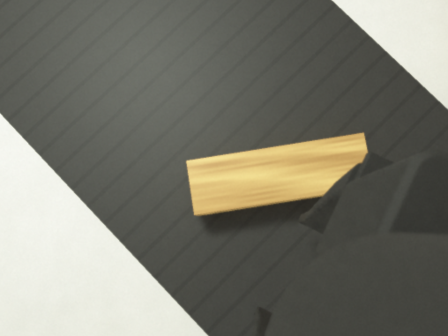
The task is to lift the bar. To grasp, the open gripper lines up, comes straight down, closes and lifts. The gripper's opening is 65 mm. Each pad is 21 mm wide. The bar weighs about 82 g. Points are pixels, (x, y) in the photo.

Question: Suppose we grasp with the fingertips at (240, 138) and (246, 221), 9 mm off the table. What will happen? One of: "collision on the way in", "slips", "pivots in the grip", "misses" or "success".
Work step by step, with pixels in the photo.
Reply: Way in: clear.
The fingers overlap it by 17 mm from their tips.
Width at the pads: 41 mm
Once gripped, the pads press on it head-on.
Weight: about 82 g
Center of mass: (278, 175), 27 mm horizontally from the middle of where it's gripped
The pads can hold that.
Answer: success
